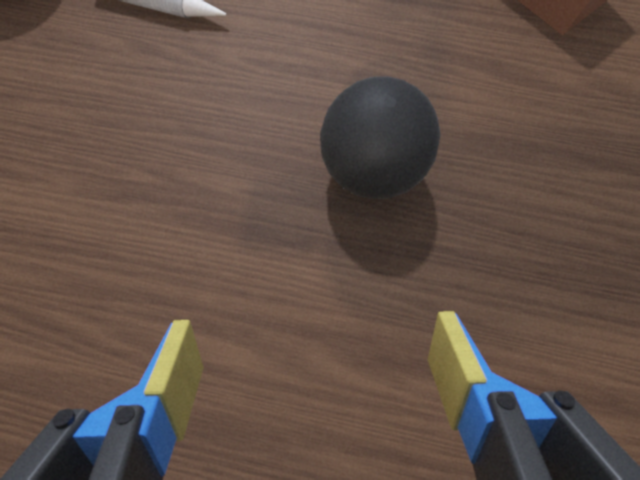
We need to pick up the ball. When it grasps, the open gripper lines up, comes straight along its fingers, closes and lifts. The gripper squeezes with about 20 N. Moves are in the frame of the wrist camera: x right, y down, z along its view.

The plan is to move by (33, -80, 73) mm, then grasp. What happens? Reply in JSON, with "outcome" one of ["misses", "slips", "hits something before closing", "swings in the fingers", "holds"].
{"outcome": "holds"}

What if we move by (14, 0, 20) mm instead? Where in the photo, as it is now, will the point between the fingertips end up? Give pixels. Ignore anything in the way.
(351, 326)

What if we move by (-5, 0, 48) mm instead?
(306, 313)

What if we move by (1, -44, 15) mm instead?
(318, 216)

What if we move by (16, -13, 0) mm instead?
(362, 302)

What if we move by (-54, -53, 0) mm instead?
(159, 187)

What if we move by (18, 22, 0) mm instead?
(365, 402)

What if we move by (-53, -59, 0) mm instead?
(163, 172)
